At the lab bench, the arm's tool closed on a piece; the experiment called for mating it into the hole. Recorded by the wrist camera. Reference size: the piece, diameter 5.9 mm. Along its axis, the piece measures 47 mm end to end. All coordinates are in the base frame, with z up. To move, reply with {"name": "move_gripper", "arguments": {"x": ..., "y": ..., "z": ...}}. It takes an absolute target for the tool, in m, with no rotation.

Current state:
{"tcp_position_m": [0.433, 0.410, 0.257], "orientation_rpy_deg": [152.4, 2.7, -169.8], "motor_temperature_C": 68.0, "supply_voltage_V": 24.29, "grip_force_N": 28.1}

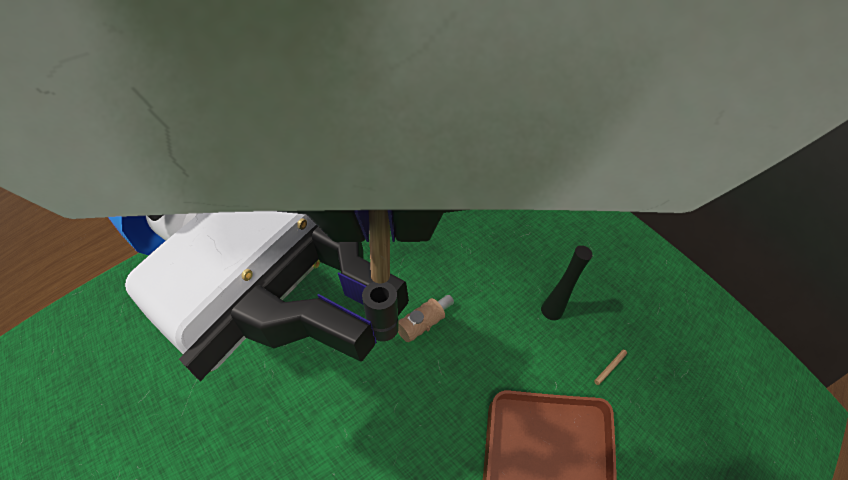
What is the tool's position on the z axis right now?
0.257 m
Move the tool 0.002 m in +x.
{"name": "move_gripper", "arguments": {"x": 0.435, "y": 0.410, "z": 0.257}}
